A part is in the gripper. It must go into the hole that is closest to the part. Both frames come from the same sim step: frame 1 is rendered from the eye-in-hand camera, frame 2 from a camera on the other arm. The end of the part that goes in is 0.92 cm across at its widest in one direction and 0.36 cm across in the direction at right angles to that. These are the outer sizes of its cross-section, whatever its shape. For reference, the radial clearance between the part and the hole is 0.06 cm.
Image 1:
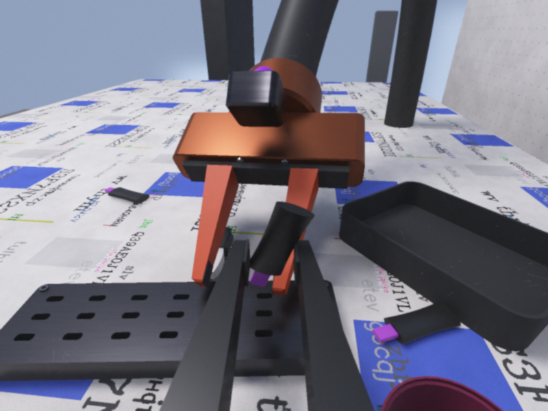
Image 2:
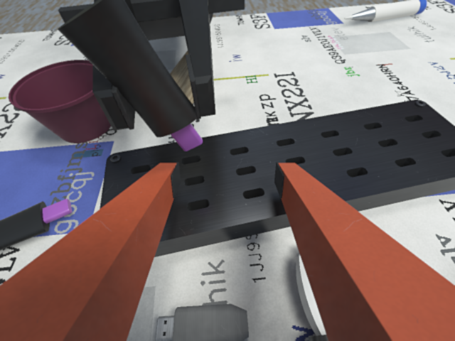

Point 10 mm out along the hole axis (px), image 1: [263, 301]
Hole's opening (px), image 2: [194, 180]
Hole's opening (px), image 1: [264, 313]

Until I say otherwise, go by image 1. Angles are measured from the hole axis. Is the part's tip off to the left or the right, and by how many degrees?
The left, 21°

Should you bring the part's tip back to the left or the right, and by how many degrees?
The right, 21°

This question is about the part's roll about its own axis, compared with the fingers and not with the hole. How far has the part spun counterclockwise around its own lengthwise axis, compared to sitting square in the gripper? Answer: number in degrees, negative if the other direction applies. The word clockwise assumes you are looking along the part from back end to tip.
-1
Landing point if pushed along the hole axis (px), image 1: [258, 313]
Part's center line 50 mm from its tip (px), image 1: [291, 217]
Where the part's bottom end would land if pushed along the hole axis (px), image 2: [200, 179]

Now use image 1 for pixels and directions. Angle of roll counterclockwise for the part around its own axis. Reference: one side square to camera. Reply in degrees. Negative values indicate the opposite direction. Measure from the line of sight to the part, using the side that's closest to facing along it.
+17
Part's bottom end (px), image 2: [193, 145]
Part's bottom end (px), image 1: [257, 283]
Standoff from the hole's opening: 24.8 mm
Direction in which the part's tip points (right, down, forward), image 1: [-0.36, 0.76, 0.54]
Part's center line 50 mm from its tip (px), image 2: [101, 28]
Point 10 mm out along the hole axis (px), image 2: [191, 168]

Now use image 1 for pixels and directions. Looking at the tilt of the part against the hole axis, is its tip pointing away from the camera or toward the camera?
Away

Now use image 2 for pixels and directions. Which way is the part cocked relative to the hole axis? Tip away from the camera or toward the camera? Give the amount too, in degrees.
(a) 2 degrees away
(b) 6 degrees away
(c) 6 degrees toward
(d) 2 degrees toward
c

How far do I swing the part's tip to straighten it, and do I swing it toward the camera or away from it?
6°, away from the camera
